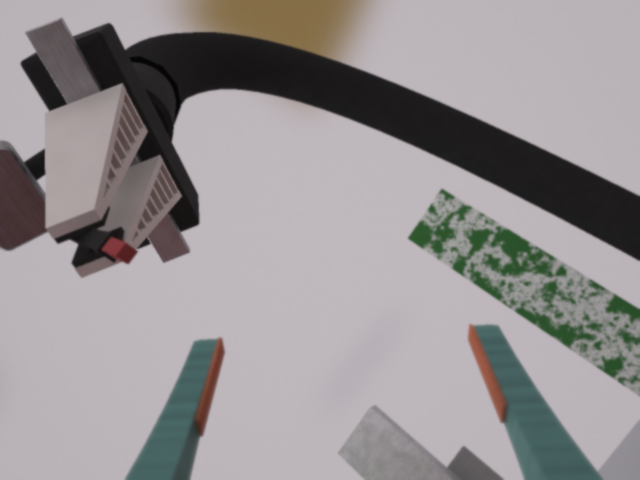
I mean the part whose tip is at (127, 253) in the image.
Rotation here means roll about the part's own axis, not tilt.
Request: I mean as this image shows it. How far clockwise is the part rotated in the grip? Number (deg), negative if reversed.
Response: -20
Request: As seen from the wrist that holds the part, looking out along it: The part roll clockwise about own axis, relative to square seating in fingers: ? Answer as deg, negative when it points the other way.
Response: 20
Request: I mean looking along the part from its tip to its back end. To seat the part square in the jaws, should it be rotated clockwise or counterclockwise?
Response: clockwise
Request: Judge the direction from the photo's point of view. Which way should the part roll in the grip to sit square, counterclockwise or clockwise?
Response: clockwise
